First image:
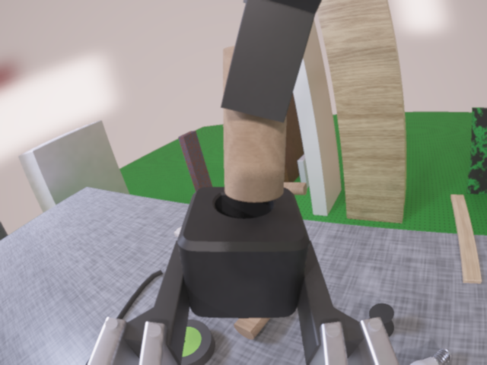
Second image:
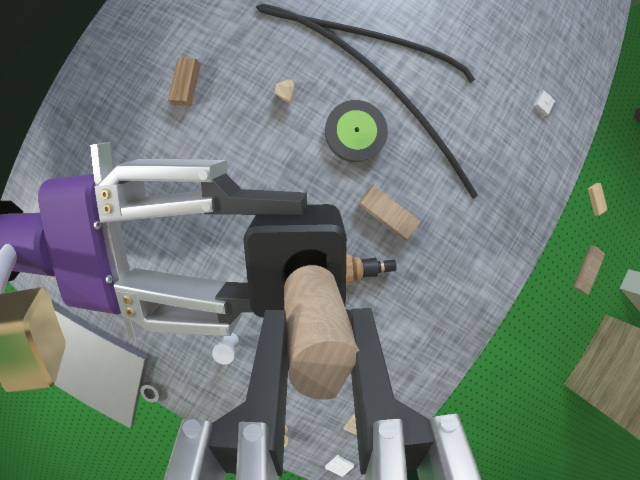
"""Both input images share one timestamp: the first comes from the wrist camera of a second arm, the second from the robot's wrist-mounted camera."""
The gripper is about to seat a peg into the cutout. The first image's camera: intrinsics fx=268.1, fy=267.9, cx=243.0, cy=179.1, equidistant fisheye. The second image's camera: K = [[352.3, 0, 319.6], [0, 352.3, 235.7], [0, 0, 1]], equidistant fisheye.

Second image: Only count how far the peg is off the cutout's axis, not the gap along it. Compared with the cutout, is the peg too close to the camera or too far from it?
Too far
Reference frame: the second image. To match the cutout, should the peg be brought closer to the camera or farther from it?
Closer
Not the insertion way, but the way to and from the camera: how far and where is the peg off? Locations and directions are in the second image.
3.9 mm too far from the camera
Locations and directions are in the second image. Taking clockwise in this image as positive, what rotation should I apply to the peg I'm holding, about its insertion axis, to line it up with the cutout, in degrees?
-23°
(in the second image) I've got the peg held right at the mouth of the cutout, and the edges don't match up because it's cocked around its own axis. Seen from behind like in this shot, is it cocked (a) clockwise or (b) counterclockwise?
a
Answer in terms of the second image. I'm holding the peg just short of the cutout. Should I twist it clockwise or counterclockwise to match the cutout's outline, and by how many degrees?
Counterclockwise, 23 degrees.
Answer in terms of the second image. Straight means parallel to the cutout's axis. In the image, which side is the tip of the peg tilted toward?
Left
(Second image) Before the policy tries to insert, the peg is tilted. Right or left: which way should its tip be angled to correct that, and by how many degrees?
Right, 6 degrees
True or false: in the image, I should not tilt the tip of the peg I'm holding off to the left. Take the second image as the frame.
True
